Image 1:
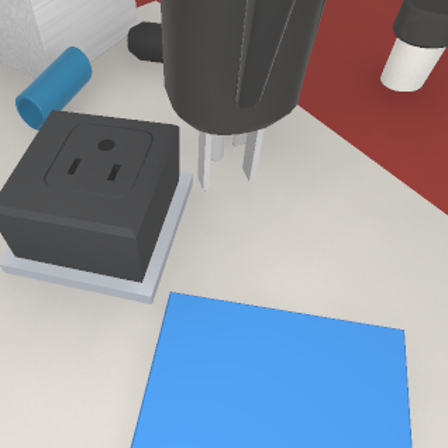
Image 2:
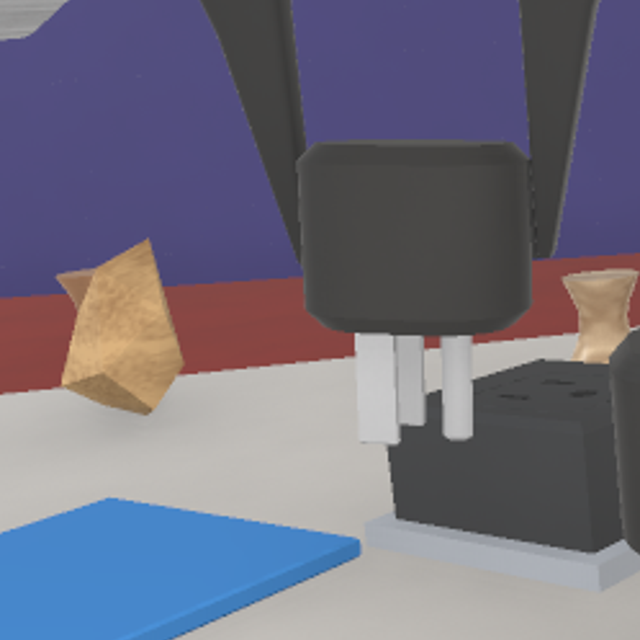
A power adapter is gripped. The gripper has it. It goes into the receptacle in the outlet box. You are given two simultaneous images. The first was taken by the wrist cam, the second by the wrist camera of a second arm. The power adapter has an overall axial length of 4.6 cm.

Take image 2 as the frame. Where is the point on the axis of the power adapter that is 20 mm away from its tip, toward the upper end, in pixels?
x=419, y=312

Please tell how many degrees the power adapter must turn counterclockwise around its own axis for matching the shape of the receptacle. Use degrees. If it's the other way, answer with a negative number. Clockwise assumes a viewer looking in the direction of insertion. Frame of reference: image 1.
-26

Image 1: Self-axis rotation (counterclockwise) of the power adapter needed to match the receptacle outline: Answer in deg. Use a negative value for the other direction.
-26

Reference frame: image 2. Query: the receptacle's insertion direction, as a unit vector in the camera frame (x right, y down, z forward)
[0.08, 0.97, 0.24]

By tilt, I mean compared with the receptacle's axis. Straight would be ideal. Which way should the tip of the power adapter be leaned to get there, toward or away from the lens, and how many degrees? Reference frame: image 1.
Away from the lens, 5°

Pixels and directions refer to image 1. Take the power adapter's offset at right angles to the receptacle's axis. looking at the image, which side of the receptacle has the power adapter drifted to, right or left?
right

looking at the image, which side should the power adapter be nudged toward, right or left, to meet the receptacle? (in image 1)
left

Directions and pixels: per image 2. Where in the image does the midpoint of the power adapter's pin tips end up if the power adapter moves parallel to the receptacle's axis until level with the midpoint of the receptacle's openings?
x=424, y=439

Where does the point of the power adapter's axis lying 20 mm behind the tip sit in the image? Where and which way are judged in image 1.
x=227, y=92

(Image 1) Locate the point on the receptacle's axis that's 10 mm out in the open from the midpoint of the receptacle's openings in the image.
x=93, y=125

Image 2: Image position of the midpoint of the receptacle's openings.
x=558, y=391

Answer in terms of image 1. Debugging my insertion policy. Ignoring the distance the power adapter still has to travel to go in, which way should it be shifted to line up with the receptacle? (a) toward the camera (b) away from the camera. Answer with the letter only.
b

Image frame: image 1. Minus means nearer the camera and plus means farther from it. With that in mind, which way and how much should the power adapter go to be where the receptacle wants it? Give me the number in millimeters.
+9.6 mm

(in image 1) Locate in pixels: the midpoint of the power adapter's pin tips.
x=220, y=169

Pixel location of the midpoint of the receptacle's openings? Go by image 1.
x=99, y=157

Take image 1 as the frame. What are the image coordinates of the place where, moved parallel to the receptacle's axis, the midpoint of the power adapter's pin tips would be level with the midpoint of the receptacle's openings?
x=220, y=171

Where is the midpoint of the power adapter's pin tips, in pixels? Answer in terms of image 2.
x=423, y=435

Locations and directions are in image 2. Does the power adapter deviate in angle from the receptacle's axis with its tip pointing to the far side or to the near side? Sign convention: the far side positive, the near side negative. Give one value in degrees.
+1

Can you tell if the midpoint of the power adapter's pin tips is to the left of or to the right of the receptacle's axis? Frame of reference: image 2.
left
